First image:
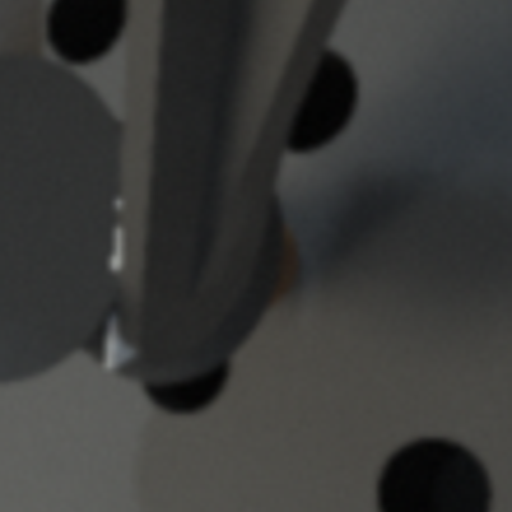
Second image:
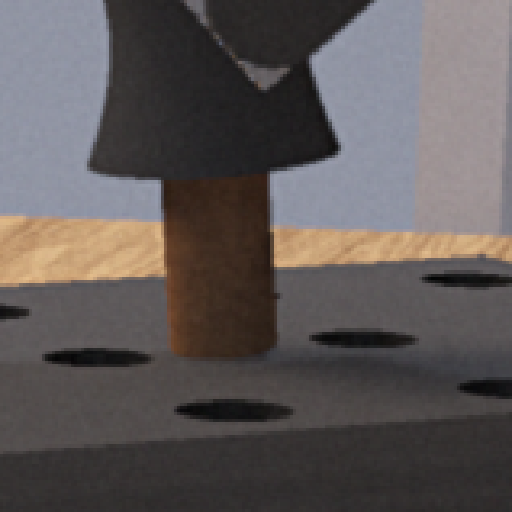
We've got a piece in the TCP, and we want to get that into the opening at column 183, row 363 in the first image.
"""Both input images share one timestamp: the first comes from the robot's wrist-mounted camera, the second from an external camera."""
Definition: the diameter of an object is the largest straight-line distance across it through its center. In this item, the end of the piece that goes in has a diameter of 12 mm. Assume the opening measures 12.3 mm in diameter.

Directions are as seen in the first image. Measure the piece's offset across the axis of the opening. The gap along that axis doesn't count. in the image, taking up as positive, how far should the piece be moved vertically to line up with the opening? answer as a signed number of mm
-13.5 mm

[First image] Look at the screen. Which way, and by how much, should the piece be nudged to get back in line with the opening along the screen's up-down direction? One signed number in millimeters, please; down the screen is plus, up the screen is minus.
+13.5 mm

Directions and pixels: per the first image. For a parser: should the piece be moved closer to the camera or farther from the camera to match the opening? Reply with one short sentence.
It should be moved farther from the camera.

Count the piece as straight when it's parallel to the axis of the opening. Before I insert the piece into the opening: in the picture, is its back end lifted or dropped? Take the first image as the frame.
Dropped

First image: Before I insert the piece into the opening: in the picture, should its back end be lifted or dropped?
Lifted

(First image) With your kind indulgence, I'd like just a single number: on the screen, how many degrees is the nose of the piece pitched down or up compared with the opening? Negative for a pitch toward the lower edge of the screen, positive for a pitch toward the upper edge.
+5°
